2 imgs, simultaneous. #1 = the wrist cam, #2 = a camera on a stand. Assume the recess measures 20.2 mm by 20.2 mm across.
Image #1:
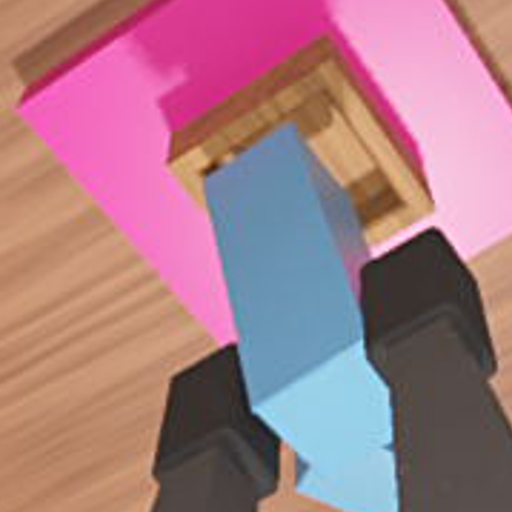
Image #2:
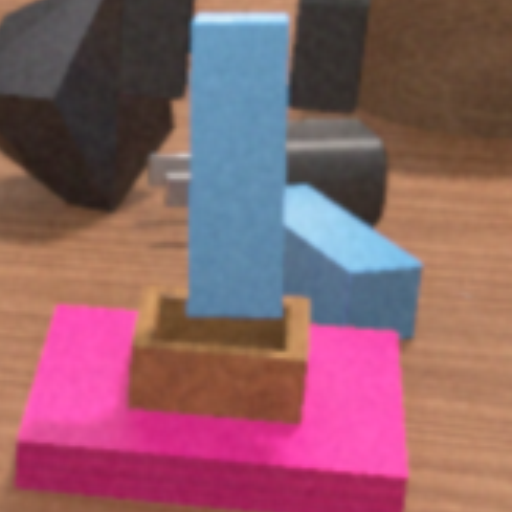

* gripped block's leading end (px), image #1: (275, 186)
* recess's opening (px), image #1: (303, 189)
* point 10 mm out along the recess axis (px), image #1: (306, 223)
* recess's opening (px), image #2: (222, 321)
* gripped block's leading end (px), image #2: (235, 309)
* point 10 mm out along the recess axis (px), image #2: (227, 262)
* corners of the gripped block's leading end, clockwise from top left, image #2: (191, 299), (282, 301), (281, 319), (187, 317)
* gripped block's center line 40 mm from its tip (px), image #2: (240, 53)
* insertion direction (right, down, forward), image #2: [0.00, 0.92, 0.39]
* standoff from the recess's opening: 3.8 mm
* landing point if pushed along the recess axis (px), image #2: (233, 331)
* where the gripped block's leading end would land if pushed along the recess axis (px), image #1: (274, 174)

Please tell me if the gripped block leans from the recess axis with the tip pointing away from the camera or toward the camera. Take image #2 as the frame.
toward

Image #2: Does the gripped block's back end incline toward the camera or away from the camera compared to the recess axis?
away

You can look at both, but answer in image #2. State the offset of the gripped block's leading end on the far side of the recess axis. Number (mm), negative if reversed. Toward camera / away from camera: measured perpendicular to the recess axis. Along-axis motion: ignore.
-4.2

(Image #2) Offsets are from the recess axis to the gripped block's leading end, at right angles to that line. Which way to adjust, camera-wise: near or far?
Far.

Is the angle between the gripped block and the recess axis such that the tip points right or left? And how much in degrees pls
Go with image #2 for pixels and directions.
right, 4 deg

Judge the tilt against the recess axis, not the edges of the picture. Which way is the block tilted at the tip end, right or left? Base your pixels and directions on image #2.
Right

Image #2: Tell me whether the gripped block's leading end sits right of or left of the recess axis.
right

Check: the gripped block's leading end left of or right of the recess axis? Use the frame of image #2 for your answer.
right

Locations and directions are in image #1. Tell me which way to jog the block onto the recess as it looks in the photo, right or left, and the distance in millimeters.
Right, 3.8 millimeters

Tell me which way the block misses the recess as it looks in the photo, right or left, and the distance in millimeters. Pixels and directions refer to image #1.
Left, 3.8 millimeters
